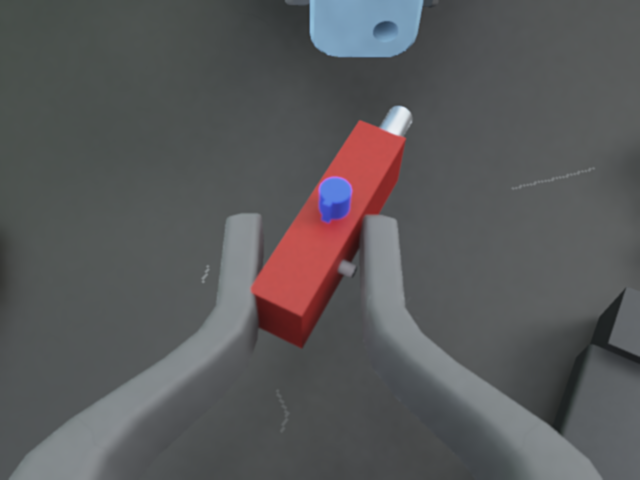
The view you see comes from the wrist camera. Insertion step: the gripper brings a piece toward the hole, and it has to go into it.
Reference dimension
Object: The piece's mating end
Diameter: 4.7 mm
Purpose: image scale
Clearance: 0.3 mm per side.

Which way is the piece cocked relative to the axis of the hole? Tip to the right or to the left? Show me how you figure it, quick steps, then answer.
Tip at [401, 115]
30 mm back along its center line: [328, 234]
If it were straight, that would be at [413, 252]
The difference has a component of 82.8 px to the left
At about 6.18 px/mm, that's 82.8 / 6.18 = 13.4 mm
Its back end leans asin(13.4 / 30) = 27° that way, so its tip points to the right
Answer: Right
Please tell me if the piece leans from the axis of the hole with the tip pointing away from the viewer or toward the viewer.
Away
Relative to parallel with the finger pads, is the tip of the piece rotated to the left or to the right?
Right
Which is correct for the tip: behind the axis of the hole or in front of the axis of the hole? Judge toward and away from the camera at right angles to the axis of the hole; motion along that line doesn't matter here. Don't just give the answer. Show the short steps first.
Tip at [401, 115], hole at [385, 31]
Gap along the axis ≈ 20.5 mm
Pushed straight in, it lands at [394, 41]
Its miss has a component of 11.1 px away from the viewer
Scale that way ≈ 3.96 px/mm
Offset = 11.1 / 3.96 = 2.8 mm
Answer: Behind
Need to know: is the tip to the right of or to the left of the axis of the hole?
Right
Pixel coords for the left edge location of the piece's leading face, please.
[389, 112]
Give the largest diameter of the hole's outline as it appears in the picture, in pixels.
26 px
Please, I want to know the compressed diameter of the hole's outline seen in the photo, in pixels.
21 px
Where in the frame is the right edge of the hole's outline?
[398, 29]
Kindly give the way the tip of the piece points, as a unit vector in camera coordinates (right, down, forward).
[0.46, -0.74, 0.49]
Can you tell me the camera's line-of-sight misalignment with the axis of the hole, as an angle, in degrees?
39 degrees
